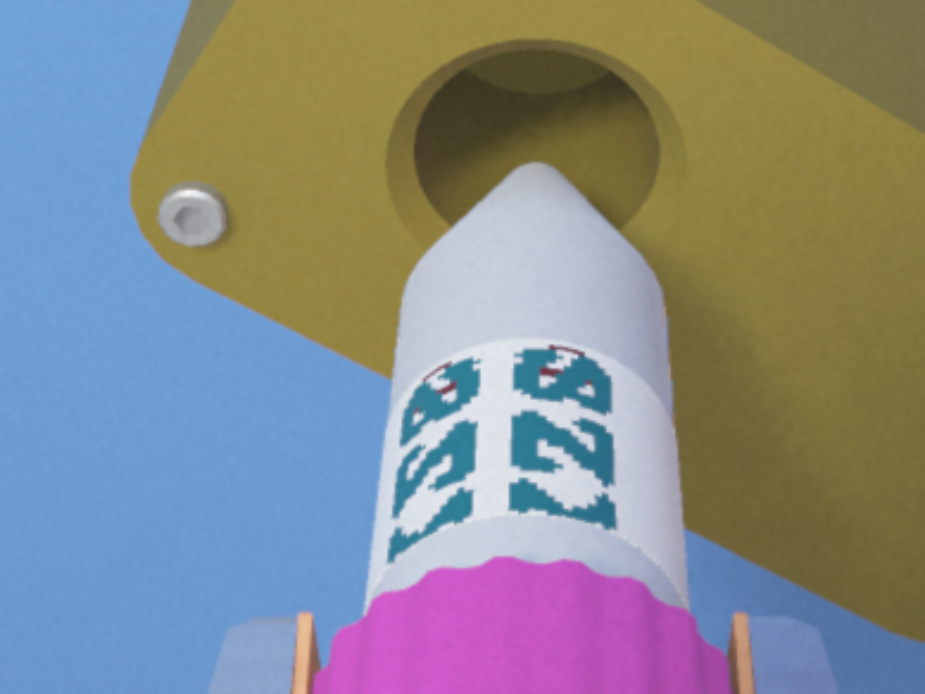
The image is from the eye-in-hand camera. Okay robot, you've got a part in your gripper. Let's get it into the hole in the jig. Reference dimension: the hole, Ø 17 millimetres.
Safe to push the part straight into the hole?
Yes. It's lined up and straight, so push it straight in.
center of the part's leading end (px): (535, 188)
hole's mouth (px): (536, 170)
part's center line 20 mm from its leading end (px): (531, 378)
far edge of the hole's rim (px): (534, 271)
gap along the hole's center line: 1.9 mm
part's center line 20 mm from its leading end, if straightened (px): (532, 379)
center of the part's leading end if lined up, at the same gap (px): (536, 185)
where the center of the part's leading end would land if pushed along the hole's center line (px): (536, 172)
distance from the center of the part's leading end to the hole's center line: 0.2 mm
